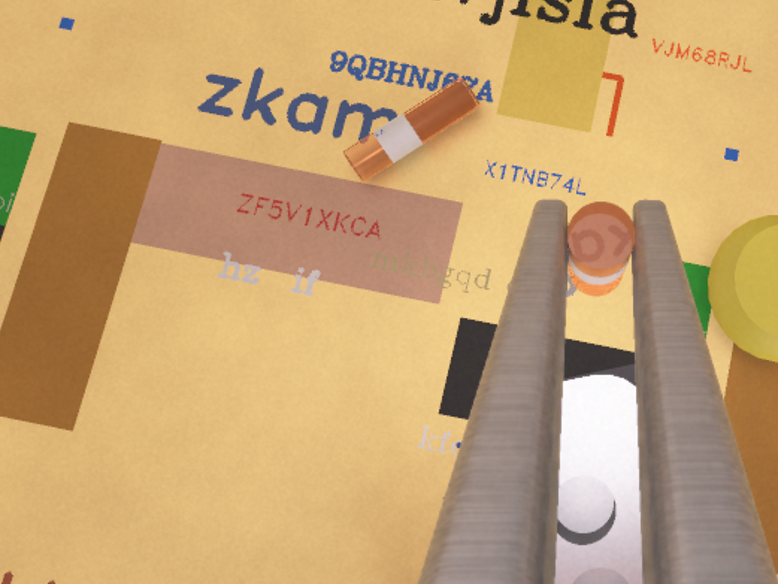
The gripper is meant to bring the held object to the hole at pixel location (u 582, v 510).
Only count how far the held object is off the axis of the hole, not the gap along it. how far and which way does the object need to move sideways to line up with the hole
2.0 mm left
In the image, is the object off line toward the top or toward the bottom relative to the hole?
Toward the top
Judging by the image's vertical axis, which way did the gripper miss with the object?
Up
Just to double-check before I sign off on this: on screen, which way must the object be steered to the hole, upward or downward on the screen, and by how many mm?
Downward, 39.7 mm
